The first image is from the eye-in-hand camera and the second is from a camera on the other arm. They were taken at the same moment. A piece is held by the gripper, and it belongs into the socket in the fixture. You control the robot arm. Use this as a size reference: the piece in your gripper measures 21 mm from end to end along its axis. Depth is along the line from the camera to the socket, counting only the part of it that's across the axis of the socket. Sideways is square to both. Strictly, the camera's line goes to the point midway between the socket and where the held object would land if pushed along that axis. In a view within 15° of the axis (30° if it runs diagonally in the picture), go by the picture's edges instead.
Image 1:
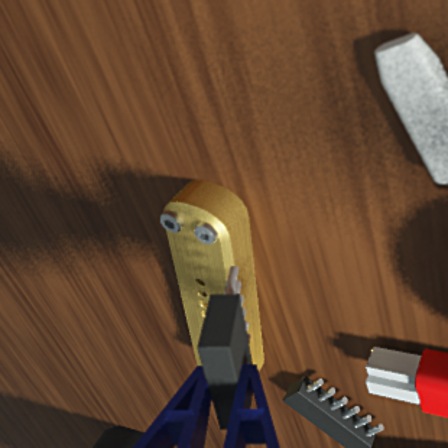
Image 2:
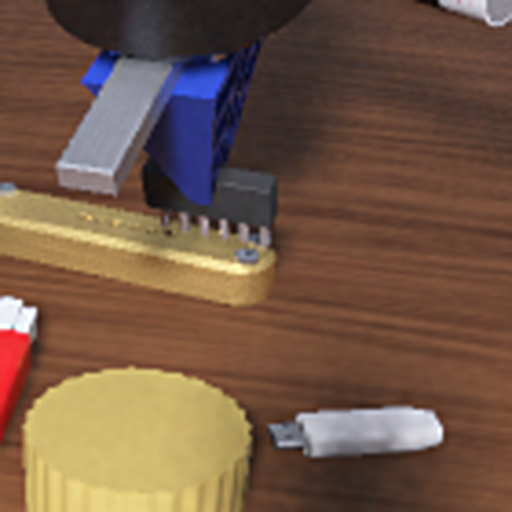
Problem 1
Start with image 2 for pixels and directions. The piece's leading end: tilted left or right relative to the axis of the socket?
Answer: right
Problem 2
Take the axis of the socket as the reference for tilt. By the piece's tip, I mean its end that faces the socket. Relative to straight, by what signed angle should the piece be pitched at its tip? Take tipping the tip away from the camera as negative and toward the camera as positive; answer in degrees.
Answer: +20.4°
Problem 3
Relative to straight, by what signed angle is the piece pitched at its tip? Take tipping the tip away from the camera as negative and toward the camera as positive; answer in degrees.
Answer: -20.4°
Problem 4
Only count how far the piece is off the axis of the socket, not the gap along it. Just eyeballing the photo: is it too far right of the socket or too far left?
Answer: It's too far right.
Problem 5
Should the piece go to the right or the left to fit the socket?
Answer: It should go to the left.
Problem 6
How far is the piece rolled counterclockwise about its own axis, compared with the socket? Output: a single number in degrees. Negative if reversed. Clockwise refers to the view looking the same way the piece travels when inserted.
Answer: 1.6
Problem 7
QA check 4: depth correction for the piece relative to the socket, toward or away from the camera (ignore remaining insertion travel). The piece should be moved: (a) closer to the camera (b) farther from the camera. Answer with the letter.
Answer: b
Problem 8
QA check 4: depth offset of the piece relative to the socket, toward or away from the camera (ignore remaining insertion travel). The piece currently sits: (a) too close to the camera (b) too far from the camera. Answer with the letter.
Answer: a
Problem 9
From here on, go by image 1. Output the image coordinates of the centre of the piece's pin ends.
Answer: (240, 304)
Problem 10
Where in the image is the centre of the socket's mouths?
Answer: (205, 310)
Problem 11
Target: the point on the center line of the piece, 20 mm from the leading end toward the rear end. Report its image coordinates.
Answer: (224, 389)
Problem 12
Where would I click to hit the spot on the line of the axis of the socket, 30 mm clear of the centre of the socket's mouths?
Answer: (137, 405)
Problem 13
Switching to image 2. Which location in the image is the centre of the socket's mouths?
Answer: (125, 224)
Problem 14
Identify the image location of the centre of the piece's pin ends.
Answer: (214, 234)
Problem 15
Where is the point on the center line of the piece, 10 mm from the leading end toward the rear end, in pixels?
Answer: (211, 205)
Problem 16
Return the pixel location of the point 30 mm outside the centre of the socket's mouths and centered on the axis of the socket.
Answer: (129, 121)
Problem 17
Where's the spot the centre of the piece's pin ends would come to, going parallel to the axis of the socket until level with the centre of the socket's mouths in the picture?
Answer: (211, 285)
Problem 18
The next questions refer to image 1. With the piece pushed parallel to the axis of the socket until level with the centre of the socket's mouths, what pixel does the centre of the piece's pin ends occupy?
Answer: (269, 259)
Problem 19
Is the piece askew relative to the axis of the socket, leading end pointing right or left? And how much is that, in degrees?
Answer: left, 19.8°
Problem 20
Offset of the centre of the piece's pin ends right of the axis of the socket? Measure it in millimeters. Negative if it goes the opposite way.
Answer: 6.7
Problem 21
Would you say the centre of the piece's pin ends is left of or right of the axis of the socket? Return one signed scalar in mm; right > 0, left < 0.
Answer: 6.7
